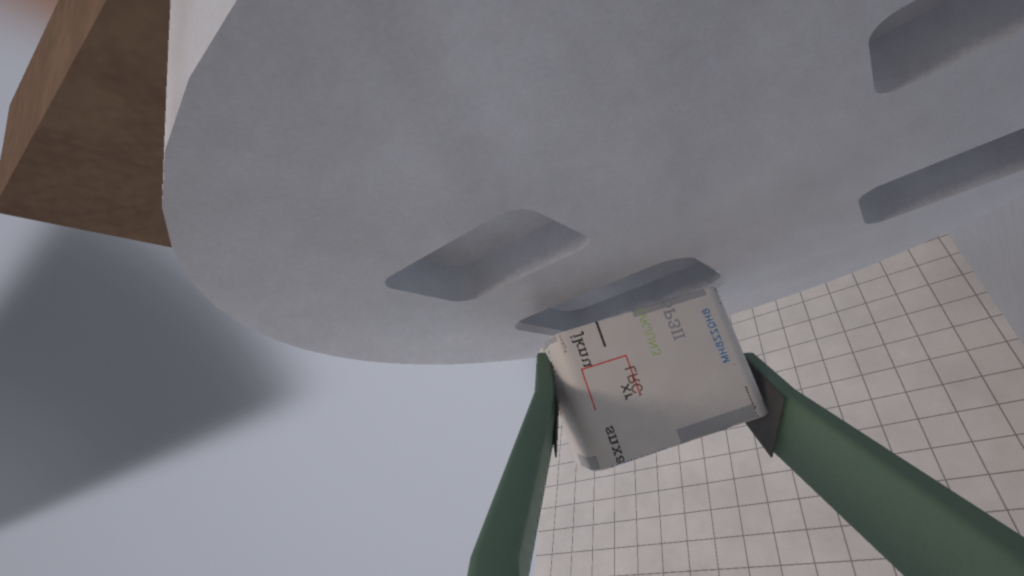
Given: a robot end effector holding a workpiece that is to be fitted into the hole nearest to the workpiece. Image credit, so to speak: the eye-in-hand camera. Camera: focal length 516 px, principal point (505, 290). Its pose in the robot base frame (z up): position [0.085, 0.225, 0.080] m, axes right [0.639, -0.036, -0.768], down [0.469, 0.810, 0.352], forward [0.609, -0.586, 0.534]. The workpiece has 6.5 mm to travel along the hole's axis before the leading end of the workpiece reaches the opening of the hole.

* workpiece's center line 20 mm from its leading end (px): (641, 376)
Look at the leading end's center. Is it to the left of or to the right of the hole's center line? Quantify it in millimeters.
1.3 mm left
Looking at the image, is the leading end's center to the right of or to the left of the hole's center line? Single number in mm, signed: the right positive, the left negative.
-1.3
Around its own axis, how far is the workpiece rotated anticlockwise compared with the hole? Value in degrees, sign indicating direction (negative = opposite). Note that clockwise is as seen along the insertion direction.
-39
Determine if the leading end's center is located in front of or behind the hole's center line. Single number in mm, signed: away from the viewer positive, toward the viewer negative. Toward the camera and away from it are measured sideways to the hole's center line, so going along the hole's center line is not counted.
-2.7
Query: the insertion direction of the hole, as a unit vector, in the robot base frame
[-0.35, -0.94, 0.00]
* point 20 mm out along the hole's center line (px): (635, 358)
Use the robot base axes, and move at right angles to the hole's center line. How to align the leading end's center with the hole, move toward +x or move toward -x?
+x
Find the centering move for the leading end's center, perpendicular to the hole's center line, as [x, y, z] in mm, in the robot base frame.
[2.8, -1.0, -0.2]
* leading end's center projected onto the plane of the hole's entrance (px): (615, 303)
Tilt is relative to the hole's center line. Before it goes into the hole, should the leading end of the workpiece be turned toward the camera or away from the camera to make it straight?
away
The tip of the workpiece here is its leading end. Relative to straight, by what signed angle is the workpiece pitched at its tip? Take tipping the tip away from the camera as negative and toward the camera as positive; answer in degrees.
+8°
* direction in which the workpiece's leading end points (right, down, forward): [-0.30, -0.93, 0.22]
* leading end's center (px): (620, 321)
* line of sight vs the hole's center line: 75°
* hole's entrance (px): (620, 304)
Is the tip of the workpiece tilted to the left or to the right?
The tip is tilted to the left.
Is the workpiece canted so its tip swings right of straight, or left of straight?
Left
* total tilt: 9°
